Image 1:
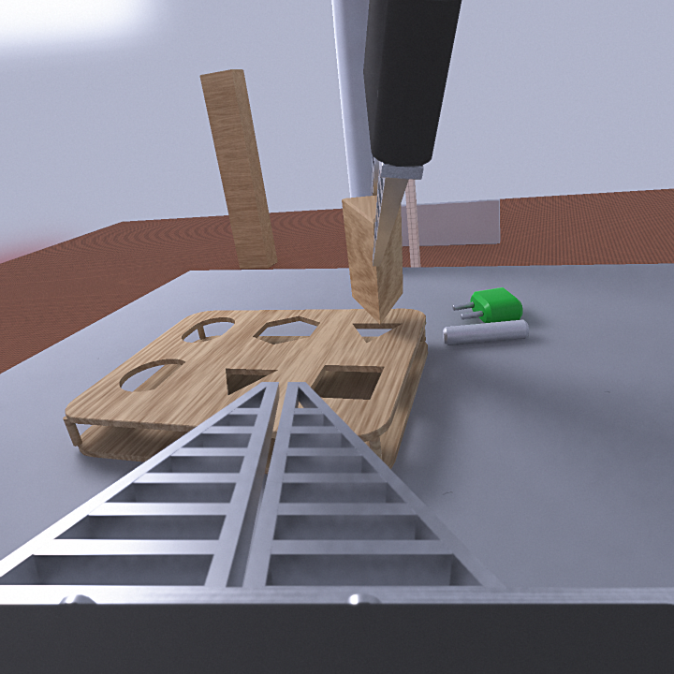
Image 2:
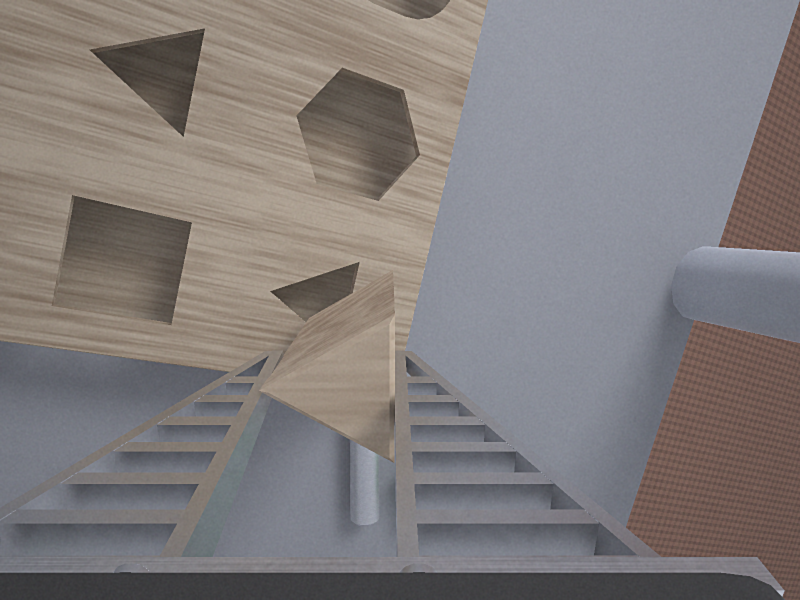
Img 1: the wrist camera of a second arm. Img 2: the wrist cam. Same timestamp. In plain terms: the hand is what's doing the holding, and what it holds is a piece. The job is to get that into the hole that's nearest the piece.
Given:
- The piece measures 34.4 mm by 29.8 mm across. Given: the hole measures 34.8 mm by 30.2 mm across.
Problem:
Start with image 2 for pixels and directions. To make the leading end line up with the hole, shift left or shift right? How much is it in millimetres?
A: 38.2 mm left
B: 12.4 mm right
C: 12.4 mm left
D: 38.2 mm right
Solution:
C

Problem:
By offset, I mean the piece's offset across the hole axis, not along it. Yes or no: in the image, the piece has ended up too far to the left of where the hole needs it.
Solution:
No

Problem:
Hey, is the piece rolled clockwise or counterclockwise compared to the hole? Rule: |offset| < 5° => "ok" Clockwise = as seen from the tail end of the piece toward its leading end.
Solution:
Counterclockwise

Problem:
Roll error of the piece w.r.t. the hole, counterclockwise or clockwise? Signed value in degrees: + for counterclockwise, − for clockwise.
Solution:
14

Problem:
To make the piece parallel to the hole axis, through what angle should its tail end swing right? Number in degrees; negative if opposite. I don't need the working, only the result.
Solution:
19

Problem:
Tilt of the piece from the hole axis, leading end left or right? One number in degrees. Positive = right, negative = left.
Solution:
19

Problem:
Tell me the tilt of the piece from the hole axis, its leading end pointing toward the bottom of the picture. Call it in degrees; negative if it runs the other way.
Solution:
-2

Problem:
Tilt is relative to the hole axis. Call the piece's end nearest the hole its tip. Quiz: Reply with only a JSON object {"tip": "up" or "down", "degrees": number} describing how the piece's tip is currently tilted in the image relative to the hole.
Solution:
{"tip": "up", "degrees": 2}

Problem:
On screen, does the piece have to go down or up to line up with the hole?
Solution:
Up
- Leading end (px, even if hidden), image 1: (378, 305)
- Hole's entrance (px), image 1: (373, 329)
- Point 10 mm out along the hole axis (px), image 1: (372, 315)
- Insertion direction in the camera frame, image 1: [0.13, 0.91, 0.40]
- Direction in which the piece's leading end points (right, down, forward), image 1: [0.11, 0.72, 0.68]
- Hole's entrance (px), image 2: (323, 301)
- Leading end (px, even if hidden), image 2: (365, 317)
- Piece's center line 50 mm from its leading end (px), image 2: (356, 357)
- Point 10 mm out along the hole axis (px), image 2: (330, 306)
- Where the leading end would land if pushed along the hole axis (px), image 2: (356, 311)
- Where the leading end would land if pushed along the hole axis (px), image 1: (380, 321)

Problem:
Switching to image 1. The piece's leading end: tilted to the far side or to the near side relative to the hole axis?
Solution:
Far side

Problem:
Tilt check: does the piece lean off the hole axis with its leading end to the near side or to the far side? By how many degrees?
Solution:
Far side, 19°
